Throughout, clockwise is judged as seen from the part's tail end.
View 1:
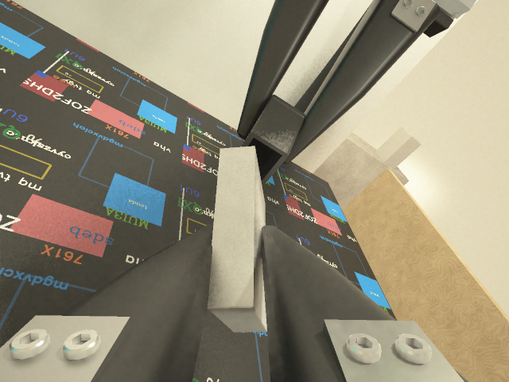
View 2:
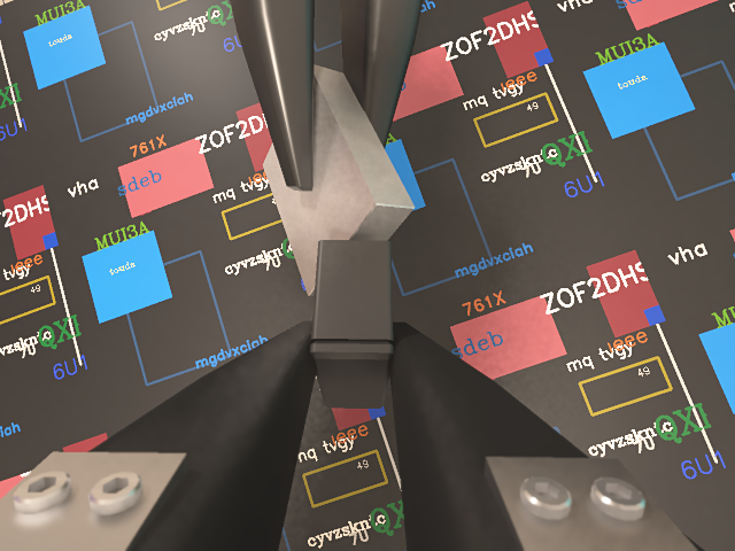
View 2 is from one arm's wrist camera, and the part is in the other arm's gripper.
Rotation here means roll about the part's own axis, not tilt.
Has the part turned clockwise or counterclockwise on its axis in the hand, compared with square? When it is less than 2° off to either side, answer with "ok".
counterclockwise
